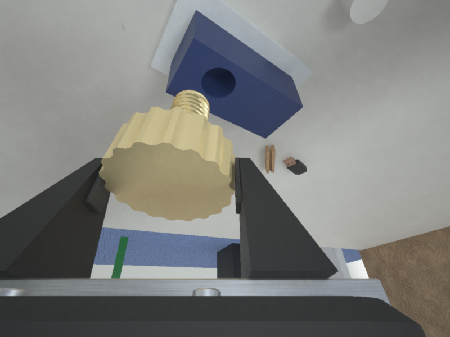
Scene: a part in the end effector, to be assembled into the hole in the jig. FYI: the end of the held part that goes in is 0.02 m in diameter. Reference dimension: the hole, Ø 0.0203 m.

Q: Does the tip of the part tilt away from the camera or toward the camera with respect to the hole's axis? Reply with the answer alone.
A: away
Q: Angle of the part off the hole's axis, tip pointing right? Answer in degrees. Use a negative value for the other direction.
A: +6
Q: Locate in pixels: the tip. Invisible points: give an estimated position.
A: (191, 105)
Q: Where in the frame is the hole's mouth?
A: (218, 83)
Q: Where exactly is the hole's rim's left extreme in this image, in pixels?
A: (201, 82)
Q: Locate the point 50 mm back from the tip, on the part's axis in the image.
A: (172, 179)
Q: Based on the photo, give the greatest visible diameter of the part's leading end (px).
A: 35 px
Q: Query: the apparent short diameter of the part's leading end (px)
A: 28 px
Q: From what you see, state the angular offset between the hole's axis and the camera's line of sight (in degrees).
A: 35 degrees
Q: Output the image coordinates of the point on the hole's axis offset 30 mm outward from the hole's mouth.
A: (220, 119)
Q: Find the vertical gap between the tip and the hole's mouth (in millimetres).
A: 19.5 mm
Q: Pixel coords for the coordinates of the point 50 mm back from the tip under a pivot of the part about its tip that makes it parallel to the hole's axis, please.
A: (186, 187)
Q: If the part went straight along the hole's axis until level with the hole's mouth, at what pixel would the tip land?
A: (193, 83)
